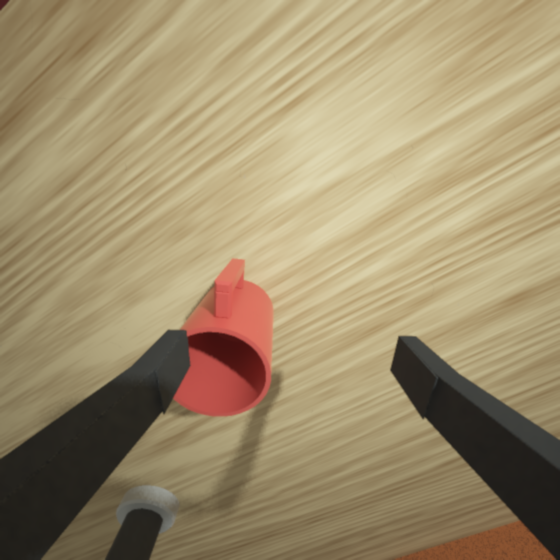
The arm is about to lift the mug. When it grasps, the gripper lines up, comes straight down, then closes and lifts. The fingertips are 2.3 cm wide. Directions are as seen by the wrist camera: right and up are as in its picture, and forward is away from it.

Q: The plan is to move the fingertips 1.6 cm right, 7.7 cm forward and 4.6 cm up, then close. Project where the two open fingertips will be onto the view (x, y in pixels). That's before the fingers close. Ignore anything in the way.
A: [243, 268] and [367, 272]

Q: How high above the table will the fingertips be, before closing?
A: 3.7 cm

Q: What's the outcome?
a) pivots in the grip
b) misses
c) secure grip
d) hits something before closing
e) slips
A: d
